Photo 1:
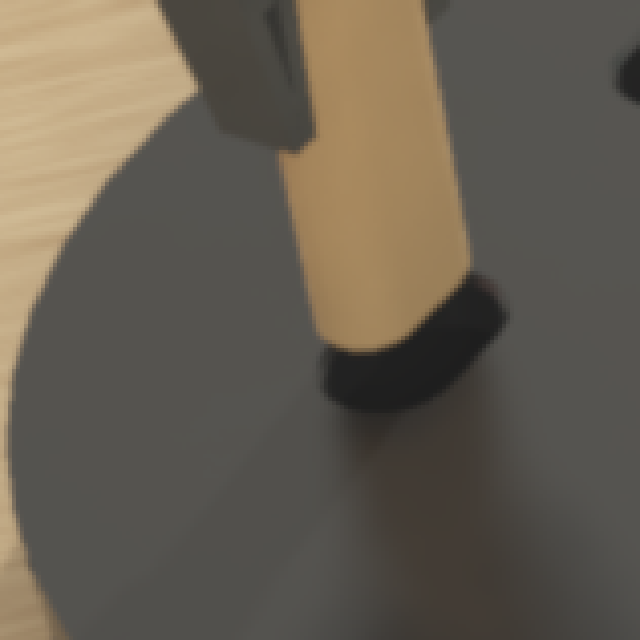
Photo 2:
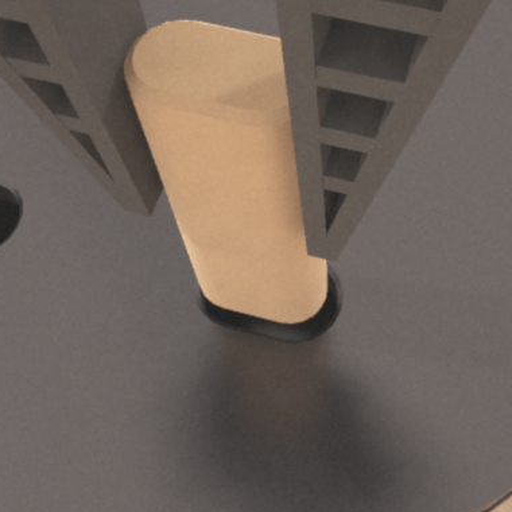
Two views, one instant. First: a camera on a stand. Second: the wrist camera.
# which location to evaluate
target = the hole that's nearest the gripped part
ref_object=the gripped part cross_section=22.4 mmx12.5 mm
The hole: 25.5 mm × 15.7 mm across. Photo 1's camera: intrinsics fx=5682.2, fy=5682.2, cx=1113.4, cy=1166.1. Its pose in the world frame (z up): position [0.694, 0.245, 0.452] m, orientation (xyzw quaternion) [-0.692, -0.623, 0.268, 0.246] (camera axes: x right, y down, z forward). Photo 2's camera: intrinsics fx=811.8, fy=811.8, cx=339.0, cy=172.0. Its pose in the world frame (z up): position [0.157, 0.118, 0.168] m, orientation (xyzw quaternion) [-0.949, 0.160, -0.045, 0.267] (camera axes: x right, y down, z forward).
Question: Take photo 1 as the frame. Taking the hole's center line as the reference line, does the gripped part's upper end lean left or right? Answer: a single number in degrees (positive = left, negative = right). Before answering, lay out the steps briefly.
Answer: Lower end at (394, 298)
30 mm back along its center line: (352, 89)
If it were straight, that would be at (352, 89)
The difference has a component of 0.0 px right
At about 8.9 px/mm, that's 0.0 / 8.9 = 0.0 mm
Its upper end leans asin(0.0 / 30) = 0° that way
=> 0

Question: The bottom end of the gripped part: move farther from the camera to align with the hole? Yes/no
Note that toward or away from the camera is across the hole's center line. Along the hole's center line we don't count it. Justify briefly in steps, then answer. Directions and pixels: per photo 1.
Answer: Photo 1: lower end at (394, 298), hole at (413, 340)
Photo 2: lower end at (263, 284), hole at (268, 289)
Let g be the gap along the axis, d the offset away from photo 1's camera, and s the offset to the right in photo 1
s ≈ -1.2 mm
In photo 1 it looks 5.2 mm out along the axis: 0.79 g + 0.62 d = 5.2
In photo 2 it looks -0.6 mm across the axis (right is positive): -0.97 d - 0.24 s = -0.6
Solving: g = 5.9 mm, d = 0.9 mm
=> No
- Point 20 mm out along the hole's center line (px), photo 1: (386, 204)
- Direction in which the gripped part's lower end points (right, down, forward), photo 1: [0.06, 0.67, 0.74]
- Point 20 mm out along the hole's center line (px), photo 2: (258, 239)
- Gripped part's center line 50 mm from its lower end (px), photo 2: (230, 117)
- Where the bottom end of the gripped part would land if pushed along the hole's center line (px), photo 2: (266, 297)
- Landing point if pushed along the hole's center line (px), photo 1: (402, 337)
